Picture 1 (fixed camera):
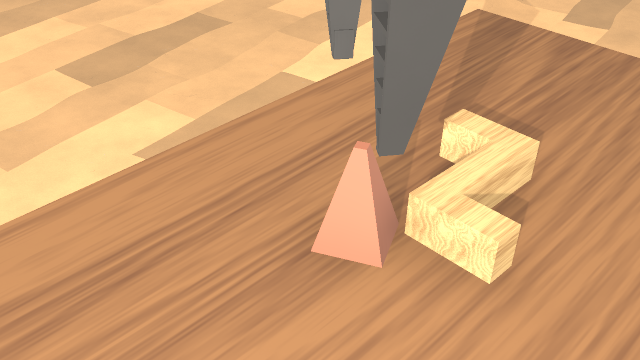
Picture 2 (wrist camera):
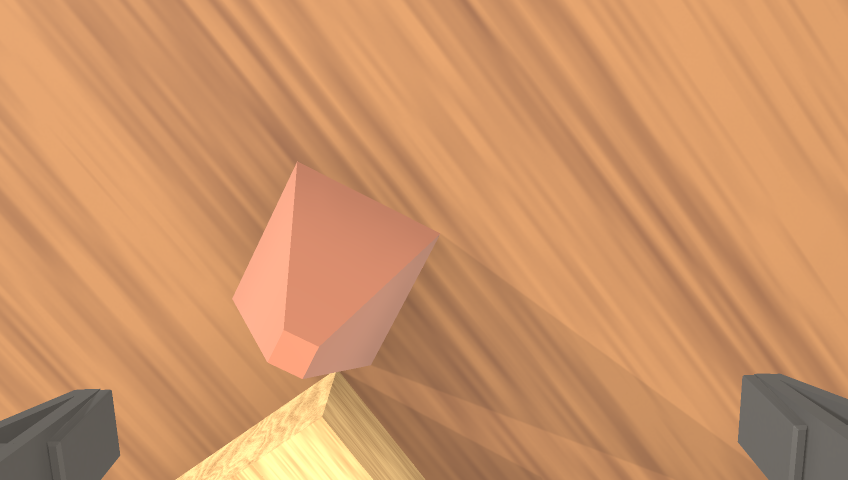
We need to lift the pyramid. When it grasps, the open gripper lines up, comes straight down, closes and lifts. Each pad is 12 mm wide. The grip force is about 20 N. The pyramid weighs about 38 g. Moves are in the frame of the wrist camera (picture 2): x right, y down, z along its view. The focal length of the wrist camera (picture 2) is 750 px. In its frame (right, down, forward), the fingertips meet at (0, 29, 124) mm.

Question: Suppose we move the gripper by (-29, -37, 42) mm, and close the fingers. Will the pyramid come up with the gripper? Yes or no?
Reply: No

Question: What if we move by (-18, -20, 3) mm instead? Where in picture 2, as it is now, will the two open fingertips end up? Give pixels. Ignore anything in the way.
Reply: (22, 302) and (627, 287)

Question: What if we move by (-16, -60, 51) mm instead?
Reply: (139, 114) and (578, 101)

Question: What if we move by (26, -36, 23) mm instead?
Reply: (294, 211) and (821, 197)

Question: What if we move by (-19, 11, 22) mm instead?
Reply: (65, 451) and (592, 440)

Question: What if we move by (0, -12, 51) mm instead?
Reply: (206, 319) and (647, 308)

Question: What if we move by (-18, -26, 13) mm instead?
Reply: (44, 266) and (608, 252)
